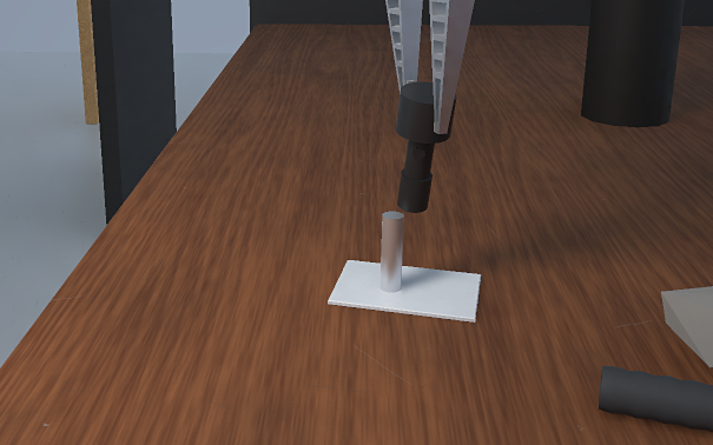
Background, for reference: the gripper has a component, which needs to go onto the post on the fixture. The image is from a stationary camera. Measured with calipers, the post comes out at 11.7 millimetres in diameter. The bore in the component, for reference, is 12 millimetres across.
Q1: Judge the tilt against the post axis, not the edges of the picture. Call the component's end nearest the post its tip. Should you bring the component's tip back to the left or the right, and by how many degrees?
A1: The right, 5°
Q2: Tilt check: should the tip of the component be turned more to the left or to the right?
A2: right
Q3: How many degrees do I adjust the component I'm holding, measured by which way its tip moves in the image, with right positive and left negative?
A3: 5°
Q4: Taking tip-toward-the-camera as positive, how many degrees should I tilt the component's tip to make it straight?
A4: 10 degrees
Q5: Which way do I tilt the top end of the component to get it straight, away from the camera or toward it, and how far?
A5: Away from the camera, 10 degrees
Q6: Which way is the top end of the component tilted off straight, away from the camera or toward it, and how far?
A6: Toward the camera, 10 degrees
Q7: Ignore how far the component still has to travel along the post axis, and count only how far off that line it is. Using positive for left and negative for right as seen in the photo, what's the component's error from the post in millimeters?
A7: -10.0 mm
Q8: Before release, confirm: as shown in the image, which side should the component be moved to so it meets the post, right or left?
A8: Left
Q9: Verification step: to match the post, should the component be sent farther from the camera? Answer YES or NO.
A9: NO
